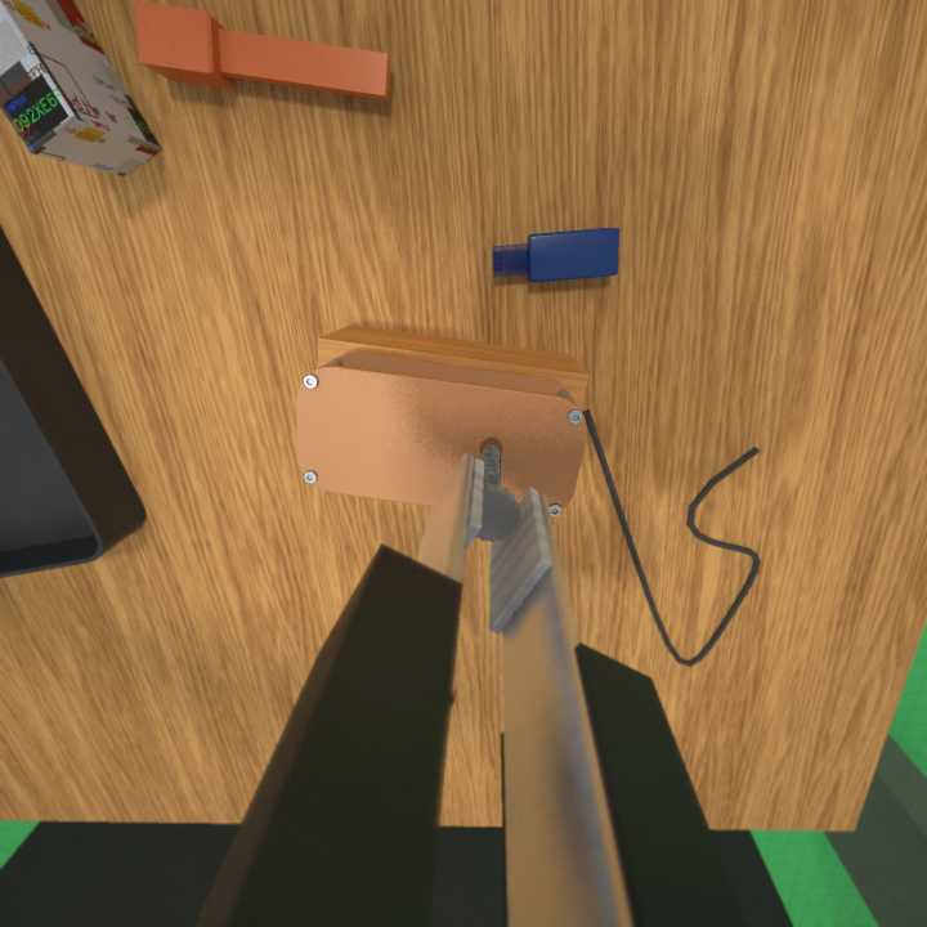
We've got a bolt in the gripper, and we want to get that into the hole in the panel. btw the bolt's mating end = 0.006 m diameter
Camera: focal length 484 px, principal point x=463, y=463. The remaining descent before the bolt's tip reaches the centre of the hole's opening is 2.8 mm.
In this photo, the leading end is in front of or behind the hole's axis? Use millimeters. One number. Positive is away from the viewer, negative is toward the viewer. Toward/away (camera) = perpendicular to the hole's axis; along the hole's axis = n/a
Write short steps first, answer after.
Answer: Leading end at x=491, y=453, hole at x=491, y=449
Gap along the axis ≈ 2.8 mm
Pushed straight in, it lands at x=491, y=450
Its miss has a component of 1.7 px away from the viewer
Scale that way ≈ 2.81 px/mm
Offset = 1.7 / 2.81 = 0.6 mm
So: 0.6
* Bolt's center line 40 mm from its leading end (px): x=490, y=510
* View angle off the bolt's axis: 21°
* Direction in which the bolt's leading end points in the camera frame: [0.06, -0.37, 0.93]
